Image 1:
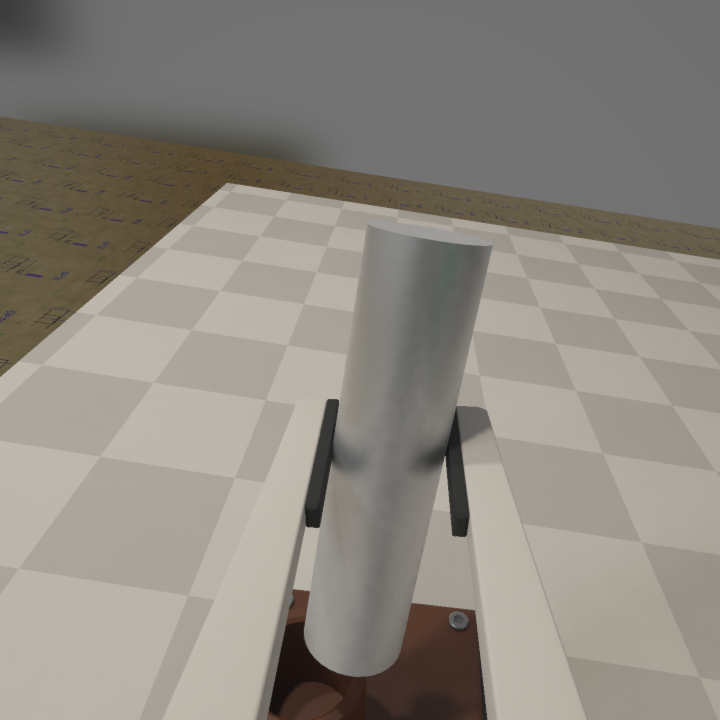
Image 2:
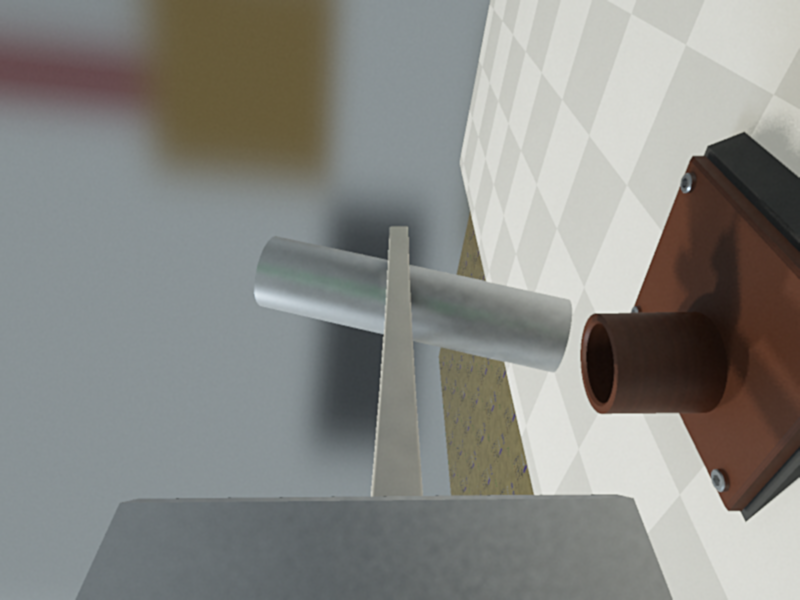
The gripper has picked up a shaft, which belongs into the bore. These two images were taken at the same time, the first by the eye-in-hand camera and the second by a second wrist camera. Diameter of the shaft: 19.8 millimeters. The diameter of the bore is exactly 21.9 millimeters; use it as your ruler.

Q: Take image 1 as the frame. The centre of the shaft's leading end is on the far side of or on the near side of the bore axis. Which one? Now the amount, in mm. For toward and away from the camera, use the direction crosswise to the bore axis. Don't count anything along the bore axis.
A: 2.0 mm to the near side
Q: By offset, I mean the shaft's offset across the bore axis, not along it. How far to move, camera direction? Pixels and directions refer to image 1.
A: 2.0 mm away from the camera.
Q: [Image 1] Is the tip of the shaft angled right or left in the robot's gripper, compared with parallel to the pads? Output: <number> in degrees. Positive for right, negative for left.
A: -7
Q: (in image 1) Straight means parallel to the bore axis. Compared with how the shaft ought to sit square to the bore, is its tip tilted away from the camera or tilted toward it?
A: Toward it
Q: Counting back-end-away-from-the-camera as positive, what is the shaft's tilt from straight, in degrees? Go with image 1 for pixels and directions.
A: 11 degrees
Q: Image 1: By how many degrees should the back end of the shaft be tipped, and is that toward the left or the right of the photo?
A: 9°, toward the left.
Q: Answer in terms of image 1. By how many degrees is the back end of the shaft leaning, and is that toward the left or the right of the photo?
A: 9°, toward the right.
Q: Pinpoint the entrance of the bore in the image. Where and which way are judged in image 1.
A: (302, 664)
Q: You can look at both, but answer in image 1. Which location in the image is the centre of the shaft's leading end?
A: (352, 634)
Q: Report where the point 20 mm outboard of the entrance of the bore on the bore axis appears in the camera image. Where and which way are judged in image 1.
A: (298, 604)
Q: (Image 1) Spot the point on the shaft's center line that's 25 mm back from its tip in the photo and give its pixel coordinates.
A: (372, 530)
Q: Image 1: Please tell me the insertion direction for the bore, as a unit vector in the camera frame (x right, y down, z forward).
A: [-0.01, 0.86, 0.51]
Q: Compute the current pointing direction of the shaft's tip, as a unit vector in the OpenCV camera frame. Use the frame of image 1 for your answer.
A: [-0.15, 0.93, 0.32]
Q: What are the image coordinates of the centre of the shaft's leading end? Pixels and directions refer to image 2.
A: (560, 335)
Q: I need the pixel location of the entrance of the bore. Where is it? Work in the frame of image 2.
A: (597, 363)
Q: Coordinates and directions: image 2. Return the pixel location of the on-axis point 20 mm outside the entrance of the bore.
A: (524, 364)
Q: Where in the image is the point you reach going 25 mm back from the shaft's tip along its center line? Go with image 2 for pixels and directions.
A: (466, 315)
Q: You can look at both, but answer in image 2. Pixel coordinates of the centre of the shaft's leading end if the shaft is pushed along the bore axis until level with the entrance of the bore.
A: (606, 335)
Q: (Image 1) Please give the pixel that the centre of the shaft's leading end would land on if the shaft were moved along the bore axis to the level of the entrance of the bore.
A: (352, 670)
